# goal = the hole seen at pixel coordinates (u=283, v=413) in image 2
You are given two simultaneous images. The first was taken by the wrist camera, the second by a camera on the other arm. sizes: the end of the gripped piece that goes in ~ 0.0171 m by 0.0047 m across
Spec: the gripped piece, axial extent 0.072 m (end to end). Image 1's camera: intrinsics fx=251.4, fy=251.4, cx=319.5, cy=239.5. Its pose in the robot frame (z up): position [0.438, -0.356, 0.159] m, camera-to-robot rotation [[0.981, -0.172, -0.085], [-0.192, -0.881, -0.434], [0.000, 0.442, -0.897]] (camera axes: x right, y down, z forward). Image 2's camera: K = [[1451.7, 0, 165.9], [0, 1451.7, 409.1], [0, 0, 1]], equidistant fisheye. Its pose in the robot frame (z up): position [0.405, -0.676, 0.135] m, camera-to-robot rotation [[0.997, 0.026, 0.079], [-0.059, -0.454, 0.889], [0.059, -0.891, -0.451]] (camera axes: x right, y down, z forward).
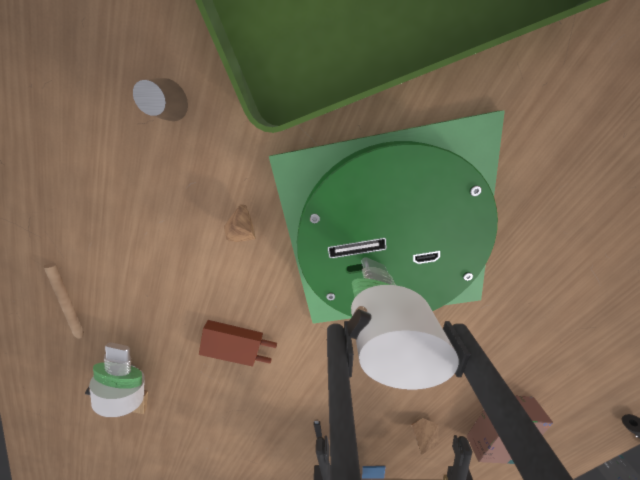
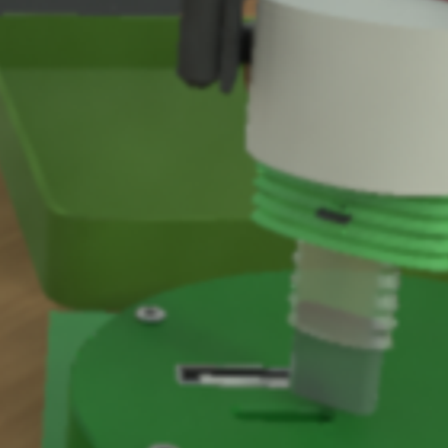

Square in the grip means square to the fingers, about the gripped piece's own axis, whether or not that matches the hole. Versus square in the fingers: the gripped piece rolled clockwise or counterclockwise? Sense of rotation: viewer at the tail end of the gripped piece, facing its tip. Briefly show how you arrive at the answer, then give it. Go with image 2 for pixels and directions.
Across its tip, its midline runs from (292, 387) to (371, 412)
Square in the fingers, that would run from (286, 394) to (375, 404)
So it's rolled about 25° clockwise
Answer: Clockwise

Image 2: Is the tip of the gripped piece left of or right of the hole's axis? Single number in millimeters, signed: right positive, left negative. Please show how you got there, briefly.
Tip at (331, 399), hole at (283, 413)
Gap along the axis ≈ 1.6 mm
Pushed straight in, it lands at (330, 407)
Its miss has a component of 45.7 px right
Scale that way ≈ 5.59 px/mm
Offset = 45.7 / 5.59 = 8.2 mm
Answer: 8.2

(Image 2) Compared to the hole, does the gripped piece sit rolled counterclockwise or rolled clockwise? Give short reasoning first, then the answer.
Across its tip, its midline runs from (292, 387) to (371, 412)
Matched to the hole, that would run from (287, 398) to (374, 401)
So it's rolled about 36° clockwise
Answer: Clockwise

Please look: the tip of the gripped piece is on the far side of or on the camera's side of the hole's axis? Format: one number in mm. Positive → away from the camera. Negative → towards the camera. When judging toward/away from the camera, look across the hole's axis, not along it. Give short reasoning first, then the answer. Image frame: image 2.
Image 2: tip at (331, 399), hole at (283, 413)
Image 1: tip at (373, 263), hole at (359, 268)
Let g be the gap along the axis, d the offset away from image 2's camera, and s the offset to the right in image 2
s ≈ 8.2 mm
In image 2 it looks 3.4 mm out along the axis: 0.89 g + 0.45 d - 0.01 s = 3.4
In image 1 it looks -0.7 mm out along the axis: 0.55 g - 0.8 d + 0.24 s = -0.7
Solving: g = 1.7 mm, d = 4.5 mm
Answer: 4.5
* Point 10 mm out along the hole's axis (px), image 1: (362, 276)
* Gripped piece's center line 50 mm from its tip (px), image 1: (394, 320)
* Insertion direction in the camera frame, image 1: [0.00, -0.44, 0.90]
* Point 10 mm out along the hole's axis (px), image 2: (289, 362)
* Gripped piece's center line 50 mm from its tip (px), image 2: (362, 131)
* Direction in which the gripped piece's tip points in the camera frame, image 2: [-0.06, 0.89, 0.45]
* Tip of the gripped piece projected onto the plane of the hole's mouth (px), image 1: (372, 262)
